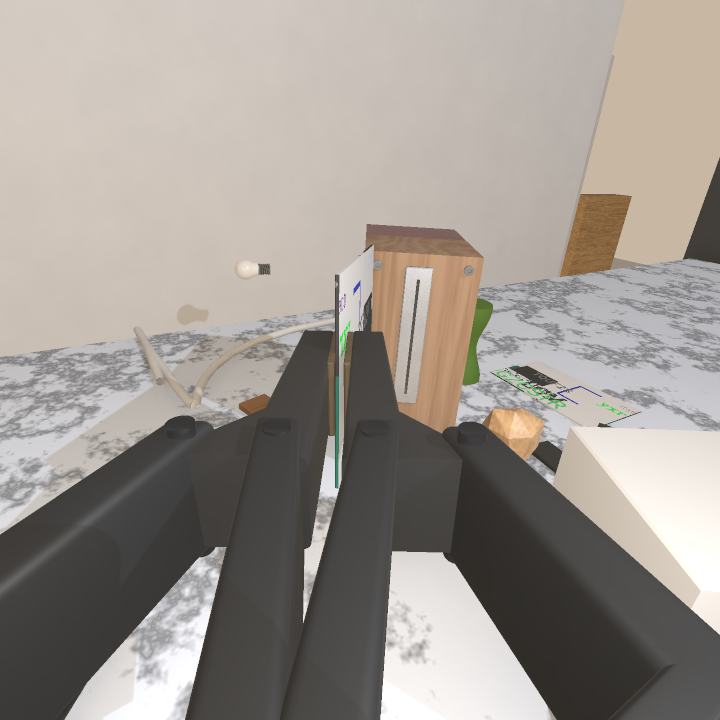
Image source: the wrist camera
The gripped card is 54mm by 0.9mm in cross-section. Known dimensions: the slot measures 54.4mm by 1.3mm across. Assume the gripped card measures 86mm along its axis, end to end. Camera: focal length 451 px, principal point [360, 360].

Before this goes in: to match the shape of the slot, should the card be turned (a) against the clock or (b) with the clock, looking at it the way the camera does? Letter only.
b

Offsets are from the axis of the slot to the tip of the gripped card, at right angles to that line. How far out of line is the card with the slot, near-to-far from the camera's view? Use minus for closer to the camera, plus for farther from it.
-18 mm

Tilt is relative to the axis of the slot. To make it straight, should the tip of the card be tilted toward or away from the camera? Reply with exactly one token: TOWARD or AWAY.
TOWARD

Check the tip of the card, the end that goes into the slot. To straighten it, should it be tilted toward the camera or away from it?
Toward the camera

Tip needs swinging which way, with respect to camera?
Toward the camera.

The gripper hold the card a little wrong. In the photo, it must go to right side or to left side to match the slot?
Right side

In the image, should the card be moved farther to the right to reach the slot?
Yes

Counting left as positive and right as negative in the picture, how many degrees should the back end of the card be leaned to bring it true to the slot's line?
-4°
